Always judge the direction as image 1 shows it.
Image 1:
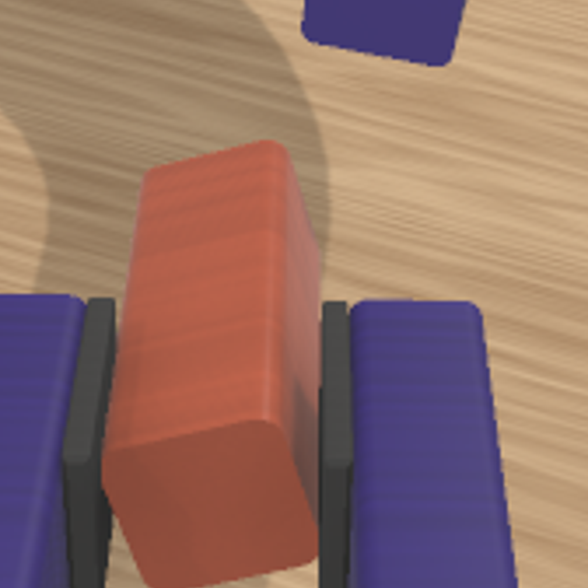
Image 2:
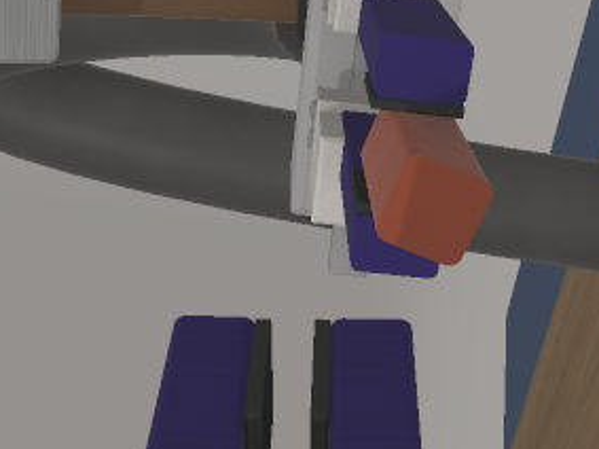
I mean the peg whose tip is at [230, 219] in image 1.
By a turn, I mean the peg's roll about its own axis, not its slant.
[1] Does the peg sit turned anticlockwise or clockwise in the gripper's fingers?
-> anticlockwise
